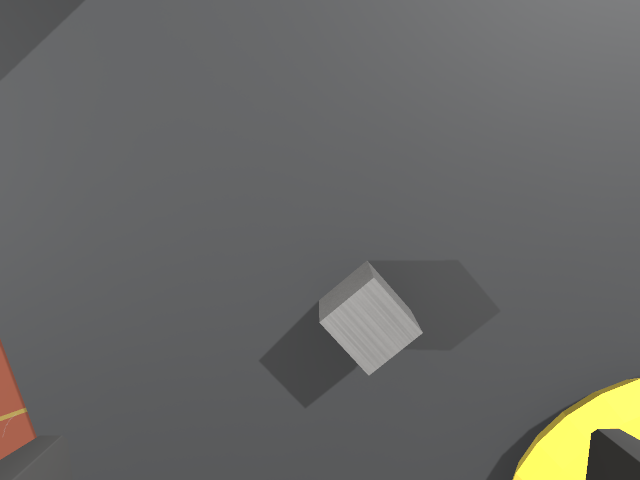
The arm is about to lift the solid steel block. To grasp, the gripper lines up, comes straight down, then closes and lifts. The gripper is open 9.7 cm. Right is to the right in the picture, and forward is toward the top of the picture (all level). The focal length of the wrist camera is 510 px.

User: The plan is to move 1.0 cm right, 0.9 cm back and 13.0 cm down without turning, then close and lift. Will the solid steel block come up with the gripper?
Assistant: Yes.
